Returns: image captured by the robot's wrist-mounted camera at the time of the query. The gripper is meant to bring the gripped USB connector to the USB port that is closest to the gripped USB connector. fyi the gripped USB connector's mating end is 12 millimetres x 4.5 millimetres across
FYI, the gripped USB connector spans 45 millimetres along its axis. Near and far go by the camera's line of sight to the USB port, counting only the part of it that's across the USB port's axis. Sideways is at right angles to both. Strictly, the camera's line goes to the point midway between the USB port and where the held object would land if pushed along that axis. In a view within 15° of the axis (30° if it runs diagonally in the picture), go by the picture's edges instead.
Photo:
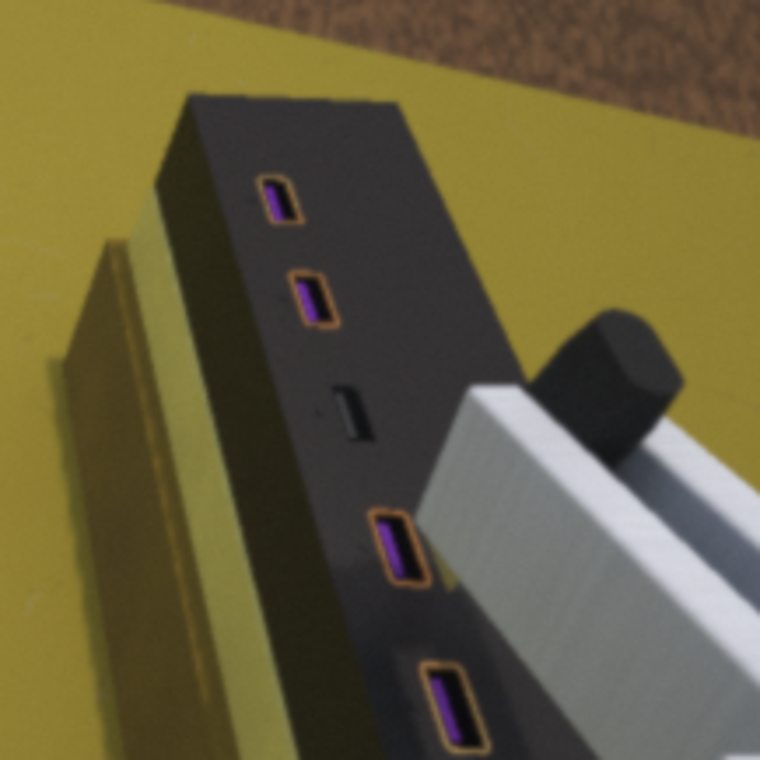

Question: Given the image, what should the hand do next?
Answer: Twist the gripped USB connector 3 degrees clockwise, as seen from its rear end. Move the gripped USB connector 5.9 mm left and 7.2 mm away from the camera. Then slide it straight in.

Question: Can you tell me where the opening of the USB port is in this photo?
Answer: [399, 547]

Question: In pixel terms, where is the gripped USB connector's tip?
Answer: [448, 557]

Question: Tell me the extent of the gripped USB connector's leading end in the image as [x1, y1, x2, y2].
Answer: [418, 522, 479, 593]

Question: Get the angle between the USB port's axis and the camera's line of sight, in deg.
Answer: 43 degrees

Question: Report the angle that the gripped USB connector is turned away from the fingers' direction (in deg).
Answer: 71 degrees

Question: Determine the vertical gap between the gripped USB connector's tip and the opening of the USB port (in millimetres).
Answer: 12.0 mm

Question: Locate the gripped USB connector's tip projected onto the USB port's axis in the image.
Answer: [435, 504]

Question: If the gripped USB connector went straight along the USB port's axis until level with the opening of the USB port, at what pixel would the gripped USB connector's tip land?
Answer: [410, 598]

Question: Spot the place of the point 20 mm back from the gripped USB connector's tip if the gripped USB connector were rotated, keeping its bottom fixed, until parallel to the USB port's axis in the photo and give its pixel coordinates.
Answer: [522, 477]
